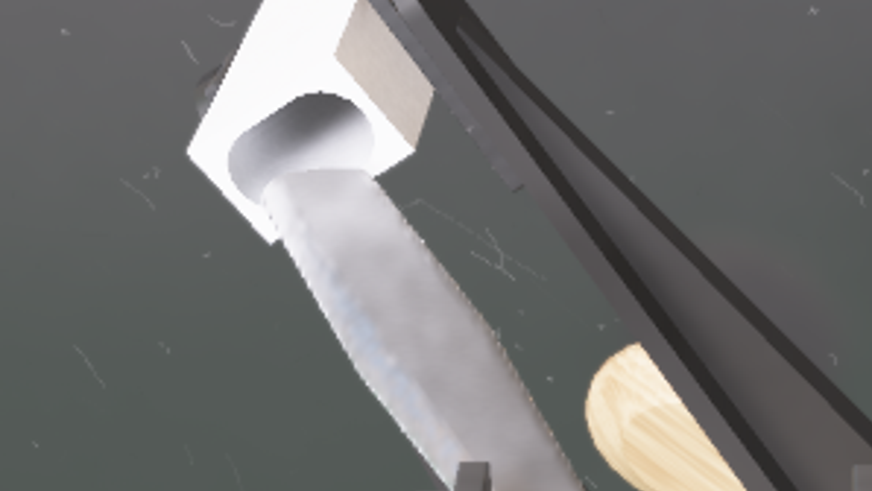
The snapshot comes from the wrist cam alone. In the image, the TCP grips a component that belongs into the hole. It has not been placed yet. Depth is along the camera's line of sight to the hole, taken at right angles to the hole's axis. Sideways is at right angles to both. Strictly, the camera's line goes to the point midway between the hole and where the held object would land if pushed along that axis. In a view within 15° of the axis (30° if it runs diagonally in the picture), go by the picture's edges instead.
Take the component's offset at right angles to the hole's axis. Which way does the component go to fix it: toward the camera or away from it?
Toward the camera, 1 mm.
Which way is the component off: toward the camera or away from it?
Away from the camera, 1 mm.
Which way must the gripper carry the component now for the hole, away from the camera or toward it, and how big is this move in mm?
Toward the camera, 1 mm.
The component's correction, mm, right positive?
-2 mm
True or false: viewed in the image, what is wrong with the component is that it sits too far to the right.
True
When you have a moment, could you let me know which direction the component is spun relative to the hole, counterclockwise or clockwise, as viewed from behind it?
Clockwise
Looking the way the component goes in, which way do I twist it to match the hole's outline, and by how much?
Counterclockwise, 35°
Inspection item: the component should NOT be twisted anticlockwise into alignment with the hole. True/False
False
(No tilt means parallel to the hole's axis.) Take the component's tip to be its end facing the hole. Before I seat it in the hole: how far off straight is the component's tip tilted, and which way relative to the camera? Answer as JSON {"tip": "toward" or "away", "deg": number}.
{"tip": "away", "deg": 21}
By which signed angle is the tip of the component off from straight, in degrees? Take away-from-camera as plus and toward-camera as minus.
+21°
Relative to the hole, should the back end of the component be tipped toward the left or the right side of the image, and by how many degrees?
Toward the left side, 13 degrees
